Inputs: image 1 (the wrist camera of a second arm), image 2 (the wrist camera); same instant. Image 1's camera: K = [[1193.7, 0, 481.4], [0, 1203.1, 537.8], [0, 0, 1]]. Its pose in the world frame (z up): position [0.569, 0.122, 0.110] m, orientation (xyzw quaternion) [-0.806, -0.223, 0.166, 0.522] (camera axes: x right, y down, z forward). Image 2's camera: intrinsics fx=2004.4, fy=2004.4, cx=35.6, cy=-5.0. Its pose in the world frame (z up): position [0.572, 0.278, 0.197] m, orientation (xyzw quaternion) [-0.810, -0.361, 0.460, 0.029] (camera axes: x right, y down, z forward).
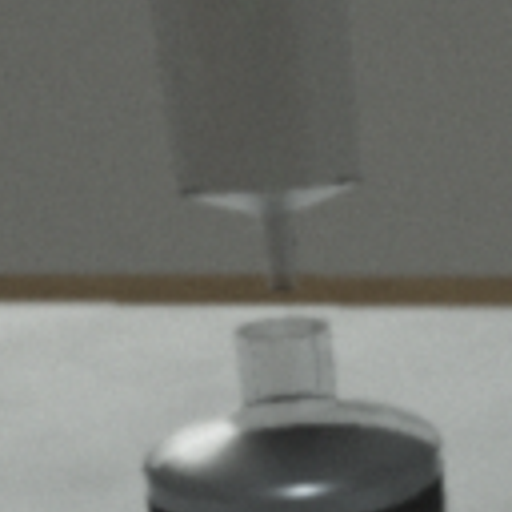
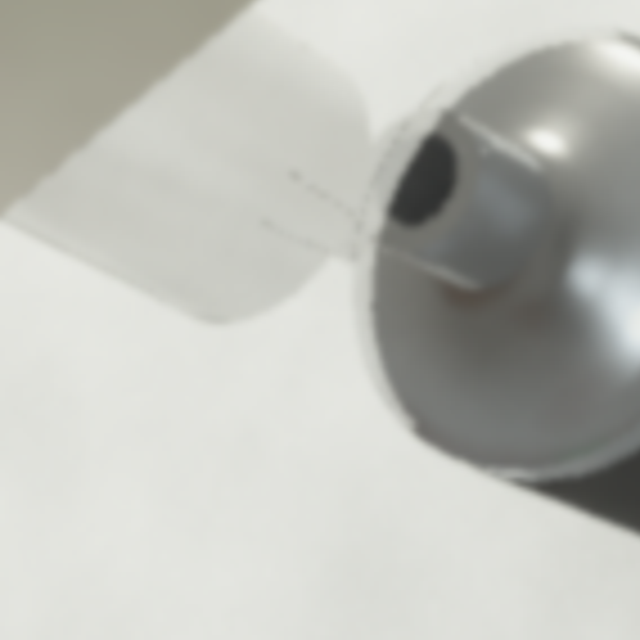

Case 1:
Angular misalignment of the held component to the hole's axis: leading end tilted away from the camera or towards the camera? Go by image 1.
Towards
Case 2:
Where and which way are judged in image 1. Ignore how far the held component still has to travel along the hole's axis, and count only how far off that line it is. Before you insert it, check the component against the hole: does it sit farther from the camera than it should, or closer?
Closer
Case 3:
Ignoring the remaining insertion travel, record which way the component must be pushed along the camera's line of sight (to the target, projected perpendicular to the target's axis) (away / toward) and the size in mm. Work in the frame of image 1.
Away, 8 mm
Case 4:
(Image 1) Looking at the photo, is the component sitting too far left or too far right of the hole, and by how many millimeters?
Too far right, 1 mm
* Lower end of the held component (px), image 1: (283, 287)
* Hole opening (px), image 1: (282, 328)
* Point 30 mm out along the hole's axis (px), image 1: (257, 81)
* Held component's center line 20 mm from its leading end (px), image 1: (263, 114)
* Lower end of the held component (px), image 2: (353, 241)
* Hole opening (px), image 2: (416, 178)
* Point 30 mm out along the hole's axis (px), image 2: (166, 46)
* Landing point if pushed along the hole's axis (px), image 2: (406, 267)
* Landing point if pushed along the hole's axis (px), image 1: (289, 341)
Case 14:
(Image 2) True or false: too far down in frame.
True
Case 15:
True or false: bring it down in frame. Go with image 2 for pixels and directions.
False
